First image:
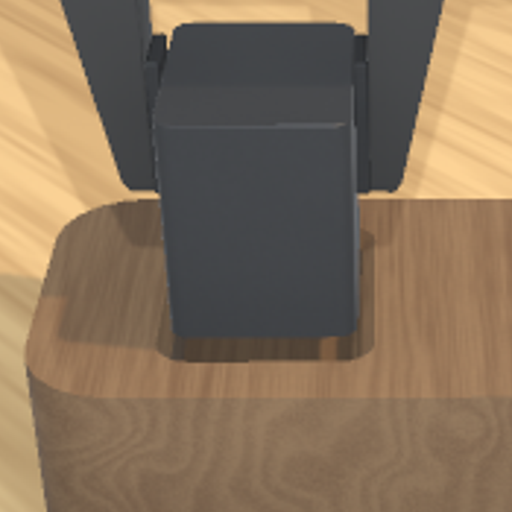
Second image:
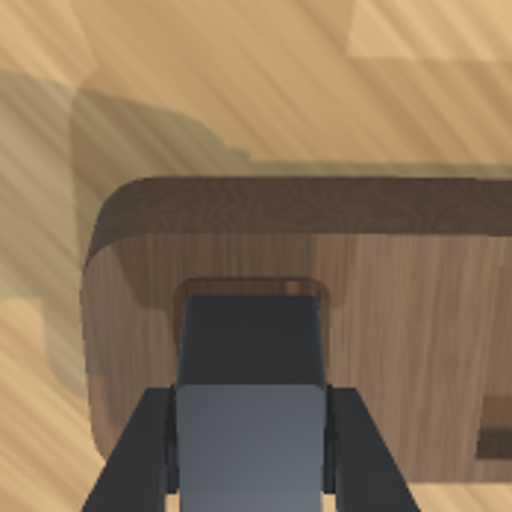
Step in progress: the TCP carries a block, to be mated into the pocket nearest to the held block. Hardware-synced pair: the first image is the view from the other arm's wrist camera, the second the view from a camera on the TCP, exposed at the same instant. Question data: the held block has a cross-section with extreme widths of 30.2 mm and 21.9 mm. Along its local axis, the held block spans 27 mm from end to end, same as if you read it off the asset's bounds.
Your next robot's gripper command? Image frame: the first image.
It's lined up and straight, so guide it straight in.
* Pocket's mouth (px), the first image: (270, 289)
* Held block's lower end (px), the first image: (269, 276)
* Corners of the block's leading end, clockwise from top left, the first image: (190, 220), (359, 220), (357, 337), (169, 338)
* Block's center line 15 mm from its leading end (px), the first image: (263, 164)
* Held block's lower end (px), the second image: (252, 373)
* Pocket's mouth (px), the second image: (252, 366)
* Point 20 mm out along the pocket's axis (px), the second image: (251, 436)
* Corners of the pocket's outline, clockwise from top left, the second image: (182, 286), (321, 286), (316, 441), (188, 441)
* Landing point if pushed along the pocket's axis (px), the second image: (252, 366)
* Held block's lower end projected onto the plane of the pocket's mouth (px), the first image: (270, 289)
